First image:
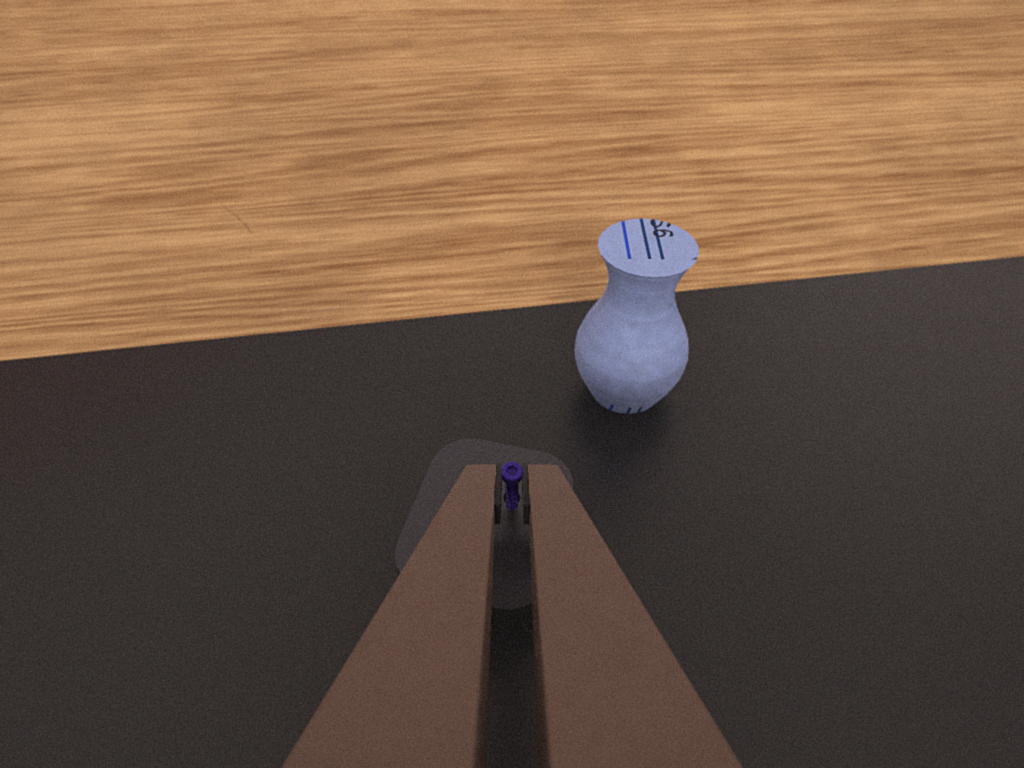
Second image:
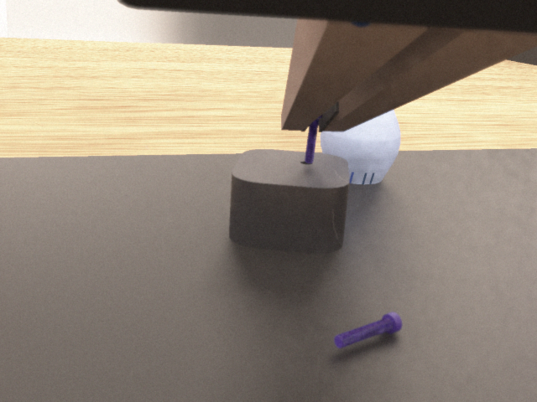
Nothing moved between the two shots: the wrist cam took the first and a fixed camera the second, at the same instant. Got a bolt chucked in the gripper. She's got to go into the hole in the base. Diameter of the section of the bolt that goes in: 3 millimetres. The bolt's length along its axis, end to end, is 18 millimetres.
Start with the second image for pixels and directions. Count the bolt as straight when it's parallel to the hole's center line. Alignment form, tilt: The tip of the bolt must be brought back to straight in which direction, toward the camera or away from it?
The tip must be brought back 11° toward the camera.
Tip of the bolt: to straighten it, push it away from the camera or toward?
Toward
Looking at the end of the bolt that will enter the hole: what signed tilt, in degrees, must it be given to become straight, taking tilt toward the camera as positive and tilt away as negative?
11°
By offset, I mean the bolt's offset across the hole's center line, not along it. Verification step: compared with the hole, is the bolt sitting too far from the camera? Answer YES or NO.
NO
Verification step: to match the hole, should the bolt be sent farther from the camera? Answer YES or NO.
YES
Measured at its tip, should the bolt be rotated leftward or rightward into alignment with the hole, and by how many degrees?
Rightward, 3°
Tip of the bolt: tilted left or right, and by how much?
Left by 3°
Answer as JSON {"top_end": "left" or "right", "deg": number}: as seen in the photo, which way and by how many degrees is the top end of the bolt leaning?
{"top_end": "right", "deg": 3}
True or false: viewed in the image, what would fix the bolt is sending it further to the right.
False
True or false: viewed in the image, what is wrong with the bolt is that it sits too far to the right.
True
